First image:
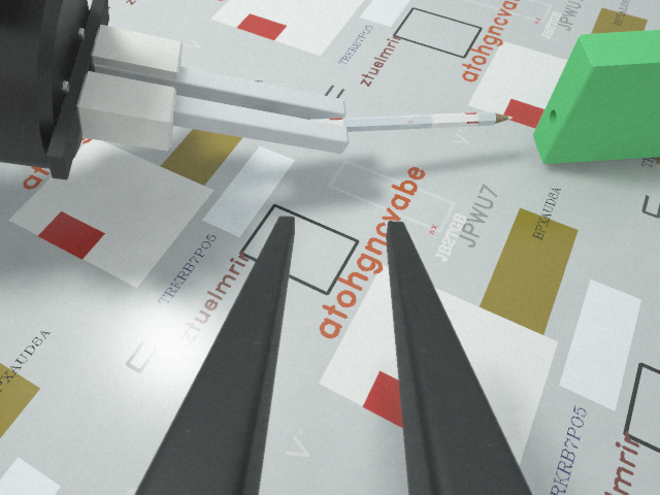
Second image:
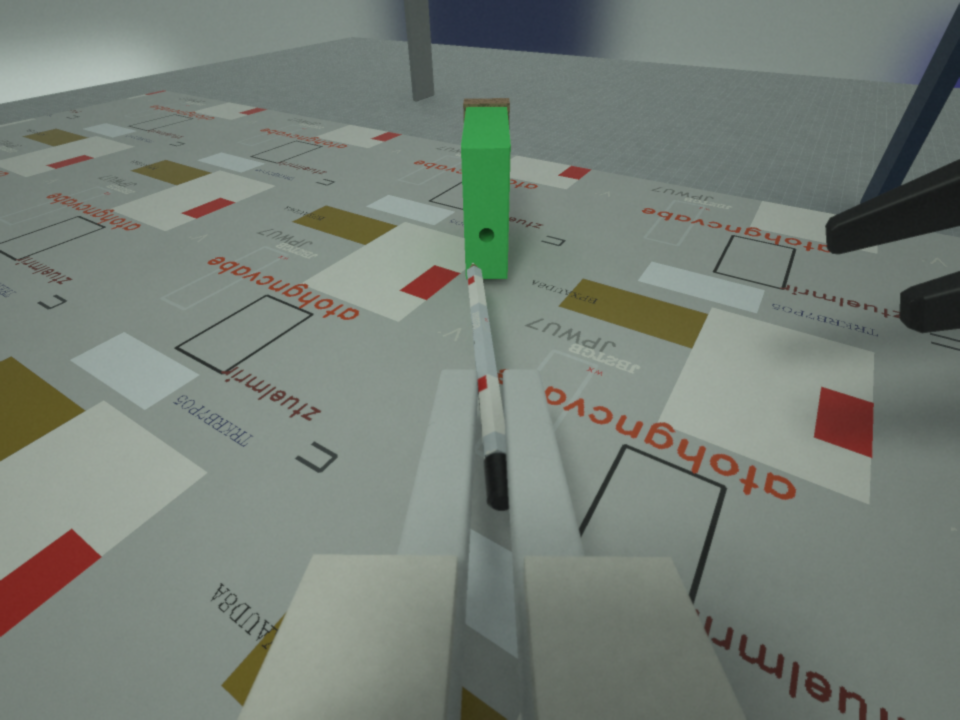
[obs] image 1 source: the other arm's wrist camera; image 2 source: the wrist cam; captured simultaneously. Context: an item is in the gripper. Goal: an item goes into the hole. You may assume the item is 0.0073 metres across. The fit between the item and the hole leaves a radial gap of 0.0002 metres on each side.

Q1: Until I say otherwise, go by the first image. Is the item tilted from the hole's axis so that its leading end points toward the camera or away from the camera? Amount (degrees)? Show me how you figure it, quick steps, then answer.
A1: If it were straight, the item would be seen about 69° from end-on
It's seen about 62° from end-on
Its back end leans 69 - 62 = 7° toward the camera, so its leading end points away from the camera
Answer: away, 7 degrees

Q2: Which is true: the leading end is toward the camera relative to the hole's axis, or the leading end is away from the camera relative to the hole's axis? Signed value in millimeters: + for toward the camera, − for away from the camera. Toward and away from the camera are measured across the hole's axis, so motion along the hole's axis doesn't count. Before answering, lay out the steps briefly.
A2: The first image: leading end at [512, 117], hole at [552, 117]
The second image: leading end at [473, 263], hole at [486, 235]
Let g be the gap along the axis, d the offset away from the first image's camera, and s the offset downward in the first image
s ≈ -1.0 mm
In the first image it looks 20.4 mm out along the axis: 0.91 g + 0.42 d = 20.4
In the second image it looks -6.3 mm across the axis (right is positive): -0.68 d + 0.74 s = -6.3
Solving: g = 18.6 mm, d = 8.2 mm
Answer: -8.2
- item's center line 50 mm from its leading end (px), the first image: [423, 121]
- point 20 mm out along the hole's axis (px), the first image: [515, 119]
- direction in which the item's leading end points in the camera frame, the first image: [0.99, -0.08, 0.14]
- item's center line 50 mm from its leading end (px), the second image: [479, 315]
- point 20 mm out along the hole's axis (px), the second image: [486, 254]
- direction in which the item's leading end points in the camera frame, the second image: [-0.06, -0.56, 0.83]
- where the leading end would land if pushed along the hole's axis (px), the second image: [473, 245]
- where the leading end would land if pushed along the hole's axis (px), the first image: [546, 115]
